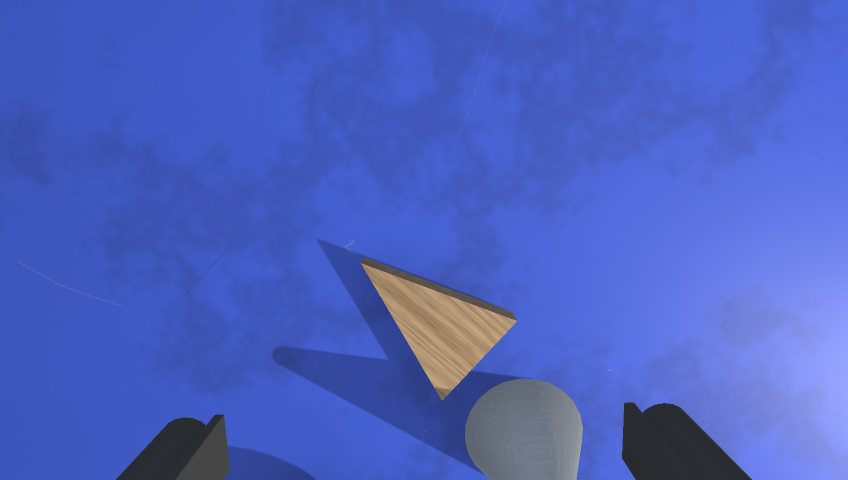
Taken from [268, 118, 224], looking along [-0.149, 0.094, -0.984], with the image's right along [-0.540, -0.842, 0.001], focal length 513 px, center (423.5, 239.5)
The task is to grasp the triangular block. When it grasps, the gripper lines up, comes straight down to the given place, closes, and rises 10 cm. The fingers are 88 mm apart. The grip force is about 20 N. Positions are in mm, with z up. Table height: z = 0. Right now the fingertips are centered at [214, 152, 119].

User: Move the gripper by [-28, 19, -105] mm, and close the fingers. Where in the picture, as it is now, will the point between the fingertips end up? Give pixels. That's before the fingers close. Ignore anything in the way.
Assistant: [422, 374]

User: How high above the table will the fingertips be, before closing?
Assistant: 14 mm

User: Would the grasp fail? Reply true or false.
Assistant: true

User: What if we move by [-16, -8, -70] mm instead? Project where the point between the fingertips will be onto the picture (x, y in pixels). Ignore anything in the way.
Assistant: [466, 352]

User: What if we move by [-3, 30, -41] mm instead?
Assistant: [345, 419]

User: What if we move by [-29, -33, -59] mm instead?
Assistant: [552, 358]

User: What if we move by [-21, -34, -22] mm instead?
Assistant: [573, 387]

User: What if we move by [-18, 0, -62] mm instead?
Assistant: [452, 378]

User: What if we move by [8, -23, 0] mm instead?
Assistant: [494, 356]

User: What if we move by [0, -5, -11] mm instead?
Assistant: [443, 399]

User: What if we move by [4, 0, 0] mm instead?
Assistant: [414, 421]
